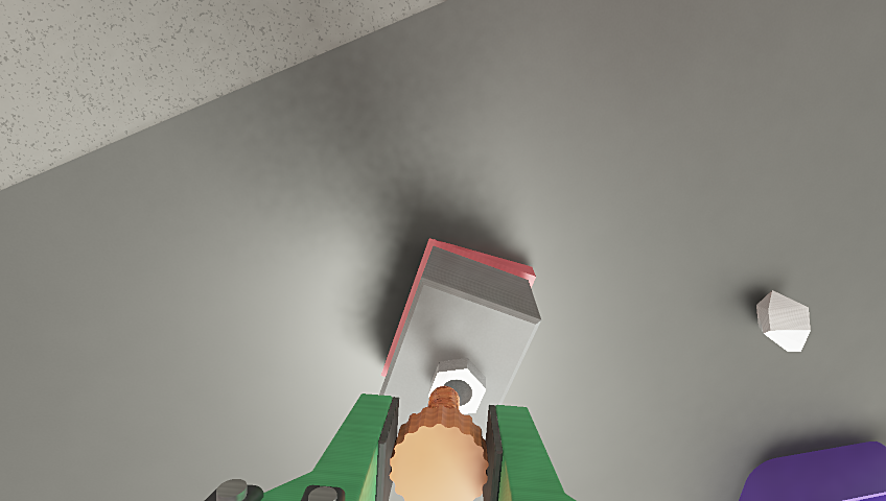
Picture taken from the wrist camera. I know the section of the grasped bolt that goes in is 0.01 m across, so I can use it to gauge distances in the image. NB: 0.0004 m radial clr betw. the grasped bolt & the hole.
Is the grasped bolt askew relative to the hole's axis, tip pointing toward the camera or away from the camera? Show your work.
If it were straight, the grasped bolt would be seen about 35° from end-on
It's seen about 26° from end-on
Its tail end leans 35 - 26 = 9° toward the camera, so its tip points away from the camera
Answer: away
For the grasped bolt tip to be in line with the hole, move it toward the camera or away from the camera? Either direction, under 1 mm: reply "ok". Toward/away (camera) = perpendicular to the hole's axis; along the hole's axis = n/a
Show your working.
Tip at x=444, y=399, hole at x=456, y=392
Gap along the axis ≈ 8.3 mm
Pushed straight in, it lands at x=445, y=384
Its miss has a component of 6.8 px toward the camera
Scale that way ≈ 2.51 px/mm
Offset = 6.8 / 2.51 = 2.7 mm
Answer: away
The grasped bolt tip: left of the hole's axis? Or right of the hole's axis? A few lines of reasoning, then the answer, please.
Tip at x=444, y=399, hole at x=456, y=392
Gap along the axis ≈ 8.3 mm
Pushed straight in, it lands at x=445, y=384
Its miss has a component of 11.7 px left
Scale that way ≈ 2.92 px/mm
Offset = 11.7 / 2.92 = 4.0 mm
Answer: left
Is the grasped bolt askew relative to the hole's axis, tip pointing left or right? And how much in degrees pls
left, 1°
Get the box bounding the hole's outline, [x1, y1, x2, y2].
[441, 379, 472, 406]
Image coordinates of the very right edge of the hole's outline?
x=472, y=394
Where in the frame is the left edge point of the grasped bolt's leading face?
x=429, y=397
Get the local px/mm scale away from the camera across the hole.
2.5
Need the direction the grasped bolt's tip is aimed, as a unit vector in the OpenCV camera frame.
[0.03, -0.15, 0.99]
